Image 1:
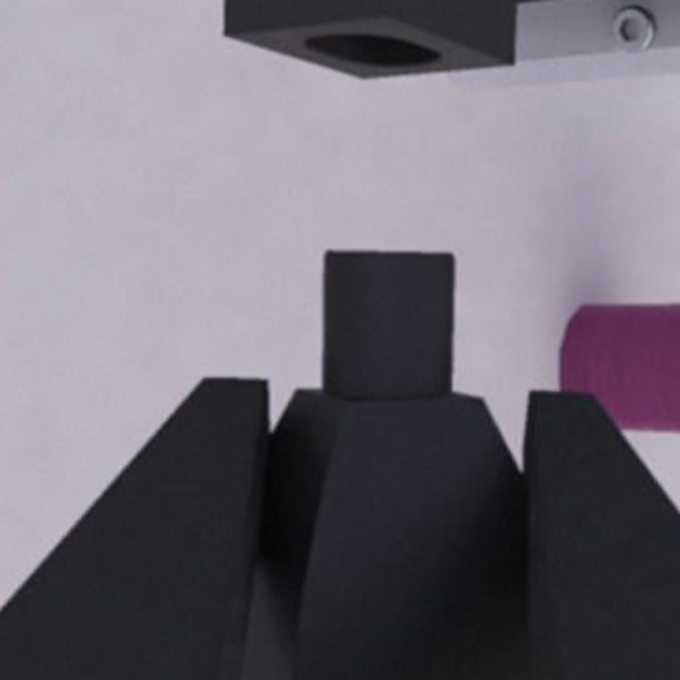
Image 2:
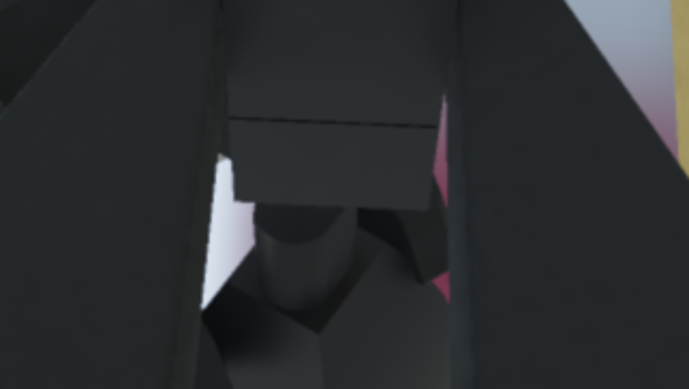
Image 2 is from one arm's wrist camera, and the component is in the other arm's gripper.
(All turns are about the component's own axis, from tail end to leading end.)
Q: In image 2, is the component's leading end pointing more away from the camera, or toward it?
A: toward
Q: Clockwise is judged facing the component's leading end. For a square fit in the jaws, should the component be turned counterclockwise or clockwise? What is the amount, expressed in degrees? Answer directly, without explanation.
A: 25° clockwise
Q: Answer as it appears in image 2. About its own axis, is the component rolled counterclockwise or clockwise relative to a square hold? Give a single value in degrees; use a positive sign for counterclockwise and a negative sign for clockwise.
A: +25
